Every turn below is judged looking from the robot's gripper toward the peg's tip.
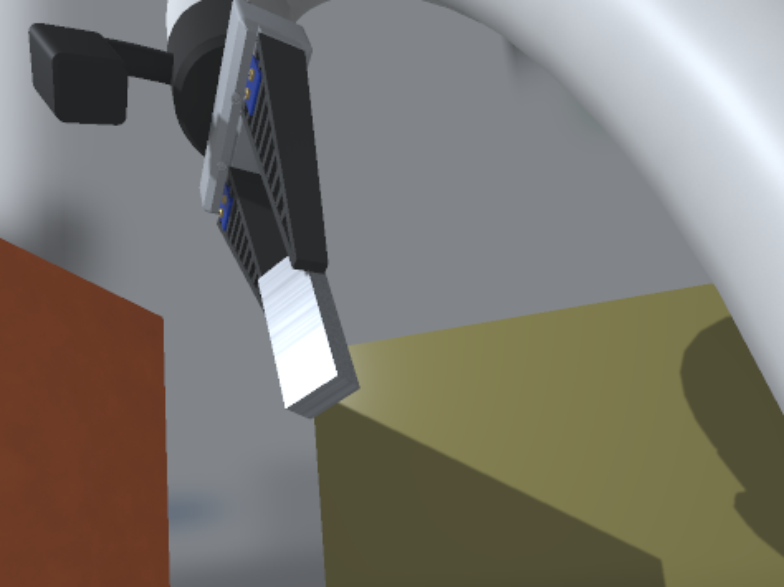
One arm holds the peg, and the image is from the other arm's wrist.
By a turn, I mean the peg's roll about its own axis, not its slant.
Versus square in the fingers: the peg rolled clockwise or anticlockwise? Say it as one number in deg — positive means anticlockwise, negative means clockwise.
30
